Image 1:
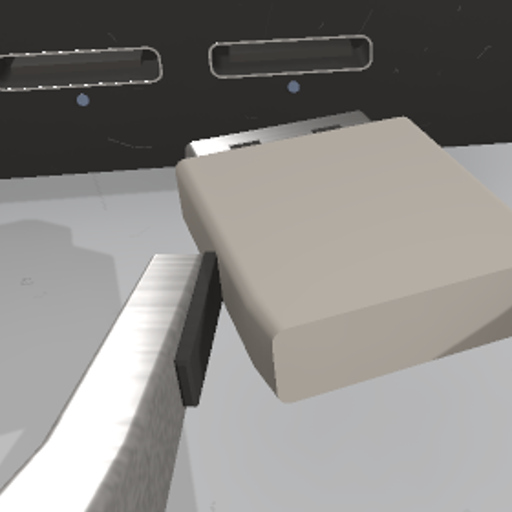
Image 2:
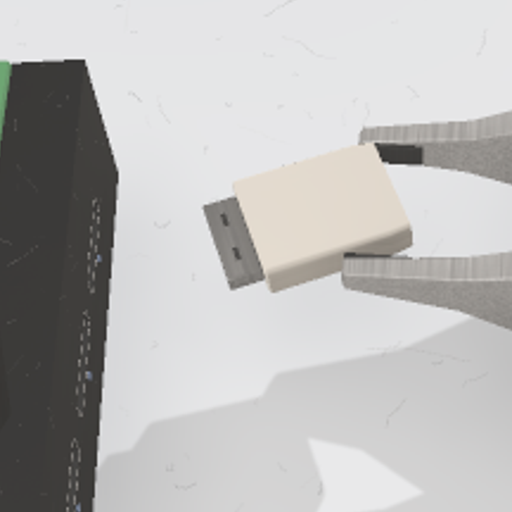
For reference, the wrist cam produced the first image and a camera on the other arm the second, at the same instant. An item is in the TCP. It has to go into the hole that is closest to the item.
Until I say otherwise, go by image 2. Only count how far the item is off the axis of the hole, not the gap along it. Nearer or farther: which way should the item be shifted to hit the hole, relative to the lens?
Farther
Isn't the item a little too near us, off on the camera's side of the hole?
Yes
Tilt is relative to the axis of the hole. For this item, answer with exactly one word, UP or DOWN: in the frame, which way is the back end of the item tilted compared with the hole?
UP
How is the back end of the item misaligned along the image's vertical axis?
Tilted up
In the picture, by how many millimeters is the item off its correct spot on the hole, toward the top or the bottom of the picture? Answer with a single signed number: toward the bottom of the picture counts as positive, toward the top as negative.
+2.6 mm
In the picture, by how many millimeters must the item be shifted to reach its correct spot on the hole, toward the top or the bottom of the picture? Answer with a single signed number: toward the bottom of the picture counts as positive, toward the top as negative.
-2.6 mm
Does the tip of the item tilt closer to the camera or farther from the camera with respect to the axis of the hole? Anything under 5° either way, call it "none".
closer
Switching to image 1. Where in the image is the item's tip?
(278, 140)
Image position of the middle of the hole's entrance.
(291, 56)
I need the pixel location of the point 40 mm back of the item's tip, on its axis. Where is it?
(389, 282)
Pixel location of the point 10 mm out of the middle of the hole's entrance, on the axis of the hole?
(295, 79)
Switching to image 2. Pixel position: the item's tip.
(216, 247)
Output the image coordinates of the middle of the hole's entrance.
(93, 245)
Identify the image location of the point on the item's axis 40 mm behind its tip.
(360, 203)
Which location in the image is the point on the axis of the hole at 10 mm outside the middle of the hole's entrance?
(131, 242)
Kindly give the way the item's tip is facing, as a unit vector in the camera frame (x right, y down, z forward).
[-0.94, 0.31, -0.14]
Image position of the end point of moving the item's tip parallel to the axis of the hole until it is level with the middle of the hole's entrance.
(92, 255)
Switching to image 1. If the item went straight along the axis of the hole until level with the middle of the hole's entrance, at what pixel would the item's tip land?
(270, 55)
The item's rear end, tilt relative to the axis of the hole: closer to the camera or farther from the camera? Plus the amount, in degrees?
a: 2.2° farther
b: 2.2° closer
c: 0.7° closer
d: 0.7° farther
b
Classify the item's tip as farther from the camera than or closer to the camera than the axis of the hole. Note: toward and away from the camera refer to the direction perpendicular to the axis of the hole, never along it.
closer
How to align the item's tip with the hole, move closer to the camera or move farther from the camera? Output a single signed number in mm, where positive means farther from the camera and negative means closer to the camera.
0.7
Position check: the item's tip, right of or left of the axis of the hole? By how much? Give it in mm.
left, 3.7 mm
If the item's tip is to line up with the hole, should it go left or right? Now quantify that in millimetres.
right, 3.7 mm
